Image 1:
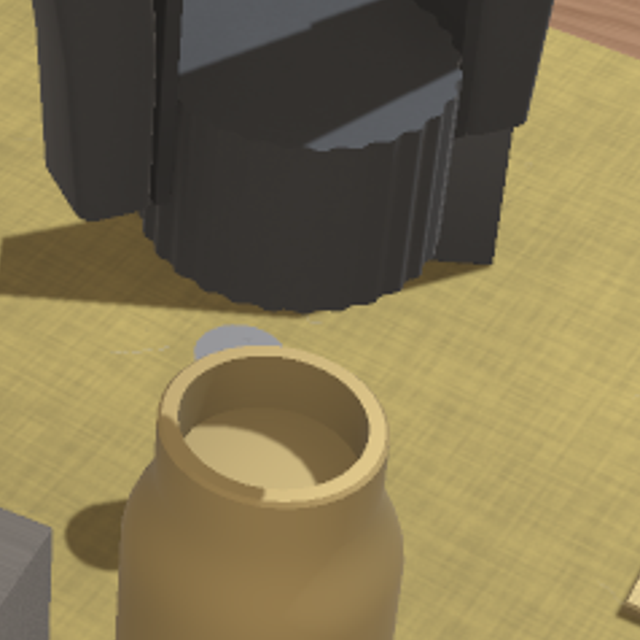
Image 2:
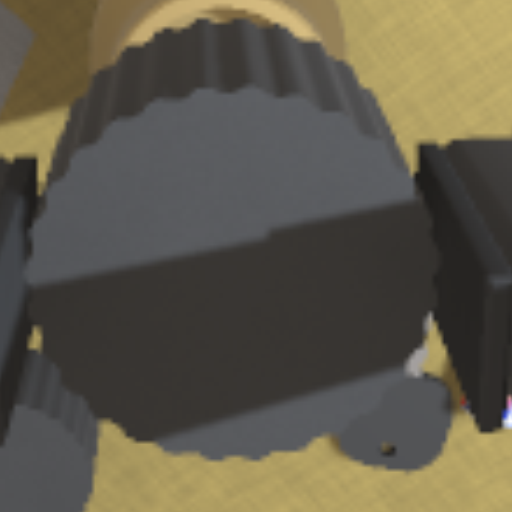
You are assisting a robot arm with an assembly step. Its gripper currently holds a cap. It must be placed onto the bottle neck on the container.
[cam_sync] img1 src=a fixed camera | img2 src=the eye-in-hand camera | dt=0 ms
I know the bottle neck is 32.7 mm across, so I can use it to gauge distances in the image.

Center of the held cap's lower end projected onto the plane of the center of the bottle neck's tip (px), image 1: (268, 417)
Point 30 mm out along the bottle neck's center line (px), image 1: (289, 254)
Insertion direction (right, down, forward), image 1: [0.00, 0.84, 0.55]
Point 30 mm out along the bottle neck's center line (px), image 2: (226, 173)
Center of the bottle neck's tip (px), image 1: (273, 420)
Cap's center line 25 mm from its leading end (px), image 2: (231, 282)
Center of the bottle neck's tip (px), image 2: (221, 100)
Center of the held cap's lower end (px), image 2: (225, 188)
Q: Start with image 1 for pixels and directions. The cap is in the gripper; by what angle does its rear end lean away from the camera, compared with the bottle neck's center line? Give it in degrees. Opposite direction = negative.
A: 0
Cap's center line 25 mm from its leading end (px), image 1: (303, 60)
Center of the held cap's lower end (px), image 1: (288, 213)
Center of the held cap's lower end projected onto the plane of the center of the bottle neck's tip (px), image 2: (218, 95)
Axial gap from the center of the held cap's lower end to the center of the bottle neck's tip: 36.6 mm
